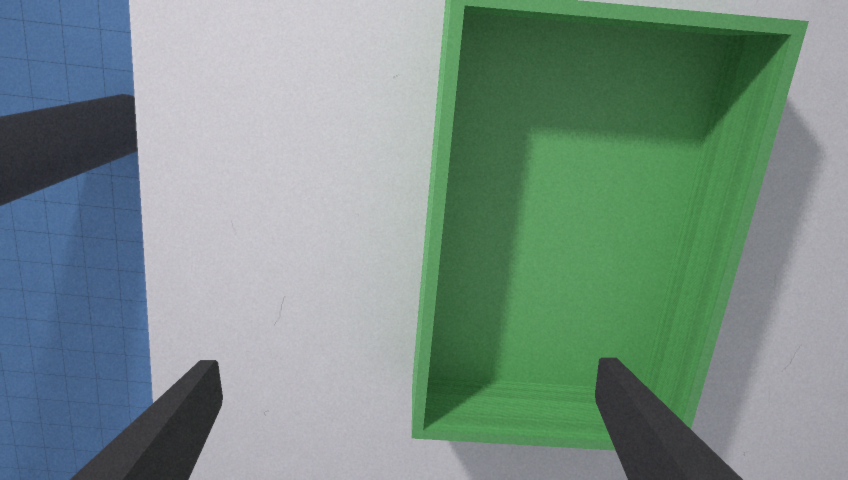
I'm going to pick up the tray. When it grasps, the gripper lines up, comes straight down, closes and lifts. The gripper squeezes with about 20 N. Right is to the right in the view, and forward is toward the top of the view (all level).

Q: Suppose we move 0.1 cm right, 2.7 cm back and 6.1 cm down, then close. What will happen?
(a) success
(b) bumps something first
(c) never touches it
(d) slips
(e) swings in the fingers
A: a

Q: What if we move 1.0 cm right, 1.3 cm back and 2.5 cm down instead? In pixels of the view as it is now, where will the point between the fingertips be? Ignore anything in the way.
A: (442, 370)

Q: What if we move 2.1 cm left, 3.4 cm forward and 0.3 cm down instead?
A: (322, 253)

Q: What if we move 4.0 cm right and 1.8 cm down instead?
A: (547, 342)
